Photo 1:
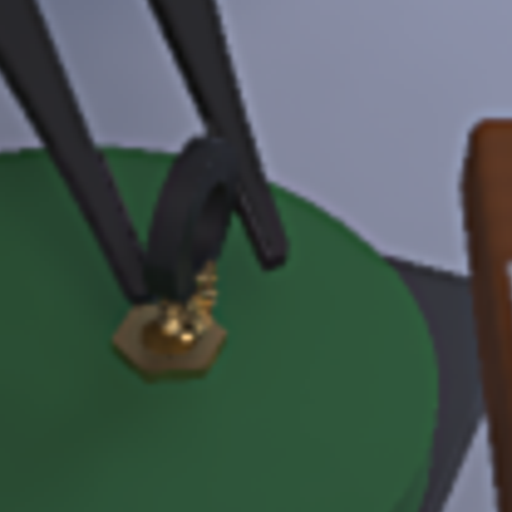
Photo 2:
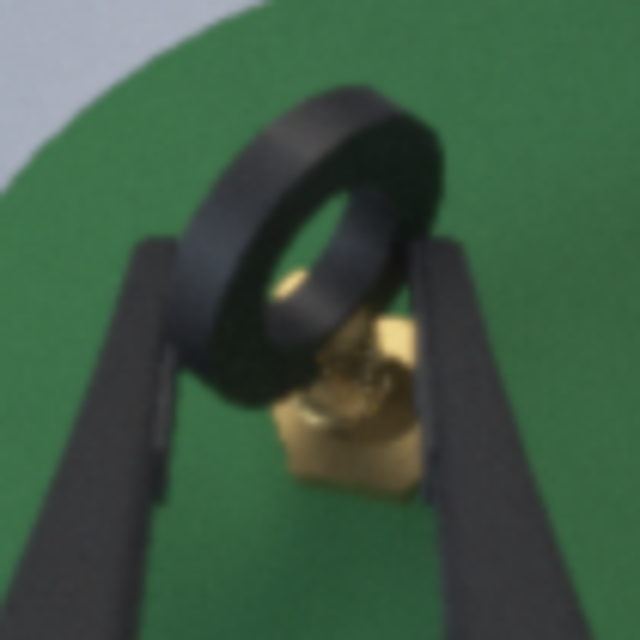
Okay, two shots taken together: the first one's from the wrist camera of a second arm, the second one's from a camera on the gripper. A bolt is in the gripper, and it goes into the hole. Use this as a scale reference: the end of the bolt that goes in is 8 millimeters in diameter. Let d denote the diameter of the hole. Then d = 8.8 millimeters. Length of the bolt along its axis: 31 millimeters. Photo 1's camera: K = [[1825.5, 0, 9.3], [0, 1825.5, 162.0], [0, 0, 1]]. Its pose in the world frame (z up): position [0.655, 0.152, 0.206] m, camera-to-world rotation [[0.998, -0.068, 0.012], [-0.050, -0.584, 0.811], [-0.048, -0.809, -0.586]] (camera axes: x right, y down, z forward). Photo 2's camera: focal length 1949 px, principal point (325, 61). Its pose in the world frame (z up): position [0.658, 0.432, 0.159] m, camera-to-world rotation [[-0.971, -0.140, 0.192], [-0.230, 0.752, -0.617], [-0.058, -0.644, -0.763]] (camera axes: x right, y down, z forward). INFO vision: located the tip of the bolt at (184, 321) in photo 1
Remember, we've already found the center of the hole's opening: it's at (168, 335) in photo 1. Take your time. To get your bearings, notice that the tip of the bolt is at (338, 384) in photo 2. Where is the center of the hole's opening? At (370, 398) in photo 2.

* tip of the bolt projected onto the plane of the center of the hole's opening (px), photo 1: (184, 332)
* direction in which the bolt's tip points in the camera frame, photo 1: [-0.01, 0.82, 0.57]
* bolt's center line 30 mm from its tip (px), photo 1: (198, 156)
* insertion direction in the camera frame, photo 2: [0.06, 0.64, 0.76]
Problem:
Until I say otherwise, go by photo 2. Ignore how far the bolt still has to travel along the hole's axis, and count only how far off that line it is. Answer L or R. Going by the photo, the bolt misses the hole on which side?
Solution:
L
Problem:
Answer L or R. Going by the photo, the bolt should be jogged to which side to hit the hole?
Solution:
R
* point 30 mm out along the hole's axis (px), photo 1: (169, 173)
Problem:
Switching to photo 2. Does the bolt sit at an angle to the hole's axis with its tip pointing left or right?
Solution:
right
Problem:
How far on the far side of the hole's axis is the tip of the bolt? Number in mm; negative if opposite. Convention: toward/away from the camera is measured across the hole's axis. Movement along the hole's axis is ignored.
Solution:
0.3
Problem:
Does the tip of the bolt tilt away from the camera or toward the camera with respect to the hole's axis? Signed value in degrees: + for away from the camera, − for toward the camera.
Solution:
0
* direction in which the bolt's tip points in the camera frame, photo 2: [0.12, 0.64, 0.76]
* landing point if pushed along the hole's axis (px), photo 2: (339, 398)
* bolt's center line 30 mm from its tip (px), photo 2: (287, 152)
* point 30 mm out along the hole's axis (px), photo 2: (352, 170)
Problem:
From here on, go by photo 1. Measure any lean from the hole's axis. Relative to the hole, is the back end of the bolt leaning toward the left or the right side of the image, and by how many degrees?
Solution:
Toward the right side, 3 degrees
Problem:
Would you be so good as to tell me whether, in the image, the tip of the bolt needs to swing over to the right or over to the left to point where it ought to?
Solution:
It needs to swing 3° over to the right.
